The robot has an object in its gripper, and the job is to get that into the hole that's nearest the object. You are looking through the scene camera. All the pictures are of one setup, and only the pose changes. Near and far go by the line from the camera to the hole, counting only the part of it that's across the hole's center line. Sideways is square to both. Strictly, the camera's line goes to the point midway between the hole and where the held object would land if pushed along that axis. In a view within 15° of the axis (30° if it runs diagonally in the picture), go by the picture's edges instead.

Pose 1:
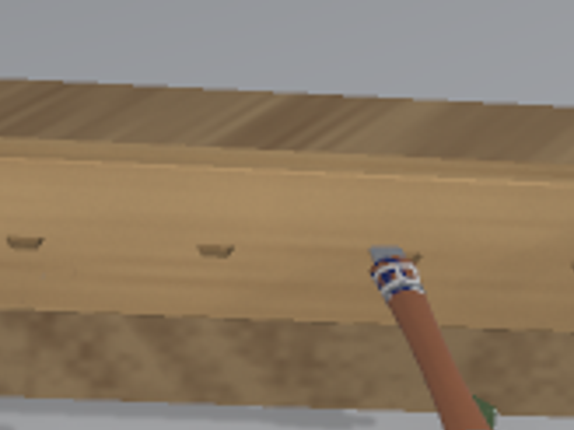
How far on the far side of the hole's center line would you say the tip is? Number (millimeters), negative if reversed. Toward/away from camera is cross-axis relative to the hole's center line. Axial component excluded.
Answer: -3
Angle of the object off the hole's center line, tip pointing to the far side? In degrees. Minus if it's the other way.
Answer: -9
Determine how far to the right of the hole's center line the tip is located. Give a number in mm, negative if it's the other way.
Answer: -2
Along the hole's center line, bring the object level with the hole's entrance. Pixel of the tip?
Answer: (383, 249)
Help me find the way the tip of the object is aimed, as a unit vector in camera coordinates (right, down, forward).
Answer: [-0.16, -0.43, 0.89]

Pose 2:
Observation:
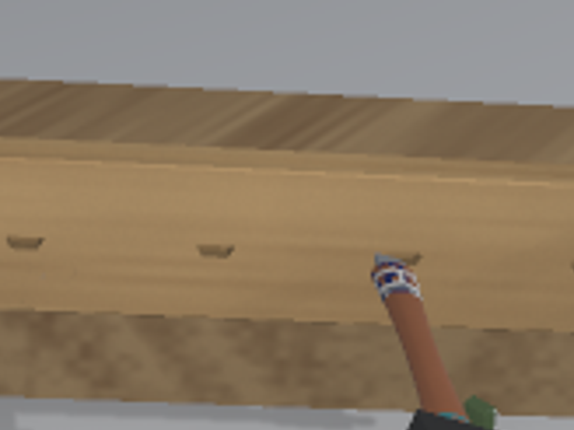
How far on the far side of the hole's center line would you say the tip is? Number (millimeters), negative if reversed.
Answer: -1
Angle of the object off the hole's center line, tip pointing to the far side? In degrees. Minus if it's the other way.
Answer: -1
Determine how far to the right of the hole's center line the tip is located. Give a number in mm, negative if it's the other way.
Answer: -2
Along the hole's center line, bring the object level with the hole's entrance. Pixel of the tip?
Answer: (386, 258)
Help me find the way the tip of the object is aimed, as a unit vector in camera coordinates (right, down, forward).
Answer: [-0.06, -0.33, 0.94]

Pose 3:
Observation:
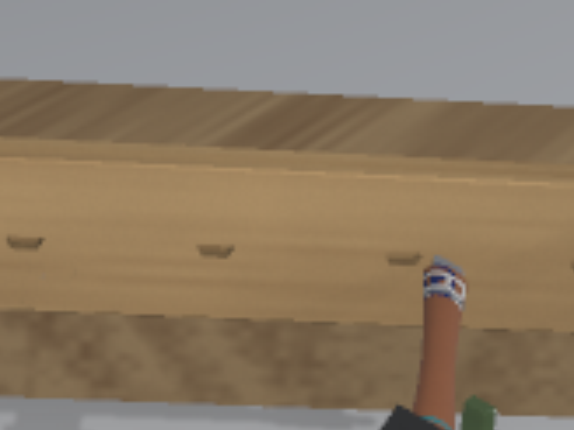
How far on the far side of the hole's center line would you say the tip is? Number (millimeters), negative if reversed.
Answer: +3
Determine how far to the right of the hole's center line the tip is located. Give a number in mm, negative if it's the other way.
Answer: +5
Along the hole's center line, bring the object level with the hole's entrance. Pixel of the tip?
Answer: (445, 262)
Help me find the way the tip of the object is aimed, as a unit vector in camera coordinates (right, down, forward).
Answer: [0.19, -0.34, 0.92]

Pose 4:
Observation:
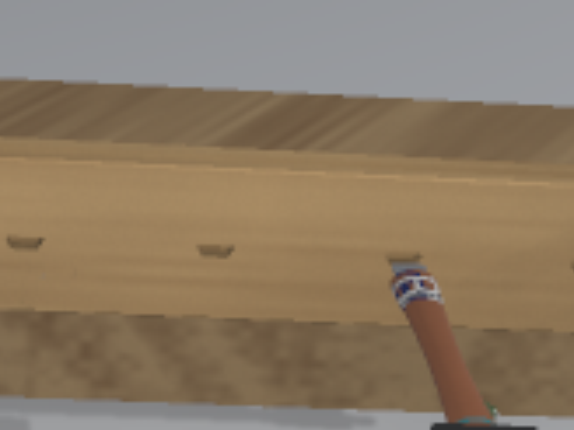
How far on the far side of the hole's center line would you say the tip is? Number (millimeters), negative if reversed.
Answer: 0
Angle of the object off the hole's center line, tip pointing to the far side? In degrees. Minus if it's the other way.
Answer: 0
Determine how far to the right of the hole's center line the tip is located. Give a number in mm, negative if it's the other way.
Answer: 0
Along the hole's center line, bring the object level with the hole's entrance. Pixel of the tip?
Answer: (403, 259)
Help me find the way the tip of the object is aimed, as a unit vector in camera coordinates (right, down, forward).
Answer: [-0.07, -0.32, 0.95]

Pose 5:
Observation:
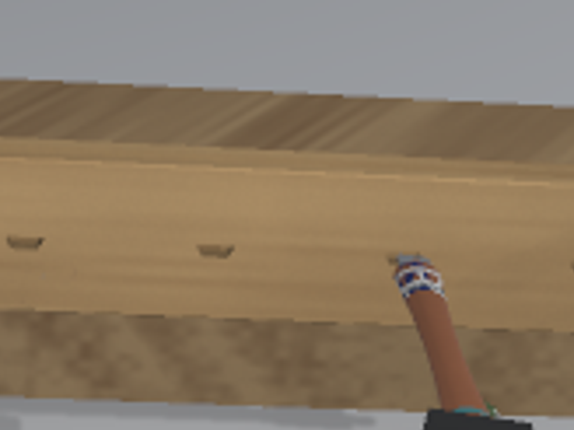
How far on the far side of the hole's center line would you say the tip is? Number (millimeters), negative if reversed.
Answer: -1
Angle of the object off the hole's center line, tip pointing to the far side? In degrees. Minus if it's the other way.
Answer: +1
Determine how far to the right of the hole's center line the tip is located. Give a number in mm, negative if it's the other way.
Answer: +1
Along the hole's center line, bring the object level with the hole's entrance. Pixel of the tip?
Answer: (408, 252)
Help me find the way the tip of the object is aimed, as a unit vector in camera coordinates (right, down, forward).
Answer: [-0.04, -0.31, 0.95]
